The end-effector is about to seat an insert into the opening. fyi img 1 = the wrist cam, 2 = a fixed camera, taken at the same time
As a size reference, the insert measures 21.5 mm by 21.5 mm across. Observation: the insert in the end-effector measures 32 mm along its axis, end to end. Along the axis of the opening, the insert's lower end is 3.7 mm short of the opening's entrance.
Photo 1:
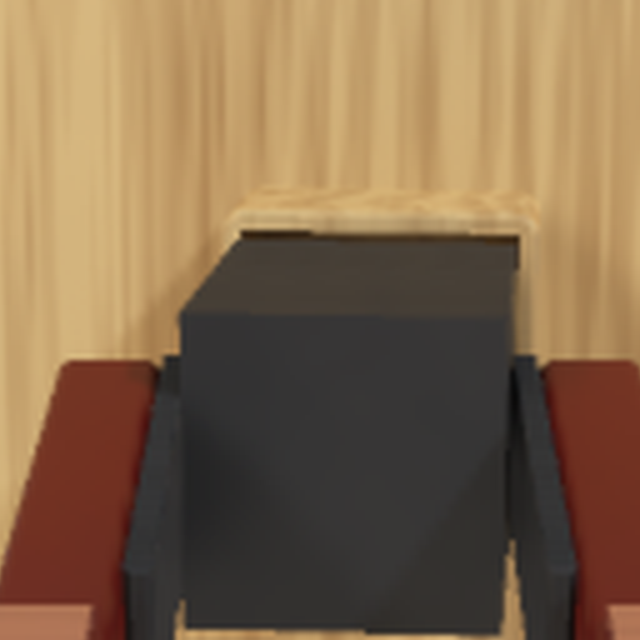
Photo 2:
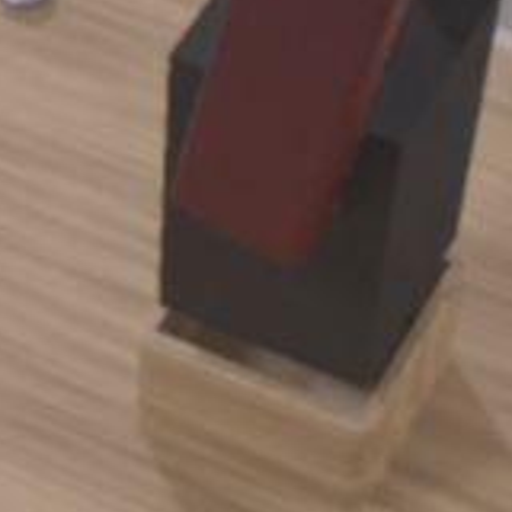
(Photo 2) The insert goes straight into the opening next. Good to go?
Yes. It's lined up and straight, so guide it straight in.
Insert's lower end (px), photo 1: (375, 379)
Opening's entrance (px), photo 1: (378, 369)
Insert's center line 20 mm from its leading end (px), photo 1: (355, 436)
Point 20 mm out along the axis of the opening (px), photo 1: (361, 423)
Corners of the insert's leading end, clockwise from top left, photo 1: (236, 239), (516, 244), (511, 517), (237, 510)
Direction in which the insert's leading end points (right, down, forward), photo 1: [0.08, -0.23, 0.97]
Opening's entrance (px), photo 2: (305, 295)
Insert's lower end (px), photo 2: (308, 270)
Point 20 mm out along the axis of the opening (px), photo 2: (322, 148)
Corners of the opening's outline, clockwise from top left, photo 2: (253, 183), (452, 262), (360, 415), (154, 330)
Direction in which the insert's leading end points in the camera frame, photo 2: [-0.02, 0.54, 0.84]
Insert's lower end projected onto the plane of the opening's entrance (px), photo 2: (305, 296)
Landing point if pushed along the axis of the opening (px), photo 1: (378, 370)
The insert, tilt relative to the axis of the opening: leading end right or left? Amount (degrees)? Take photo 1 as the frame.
Right, 0.3°
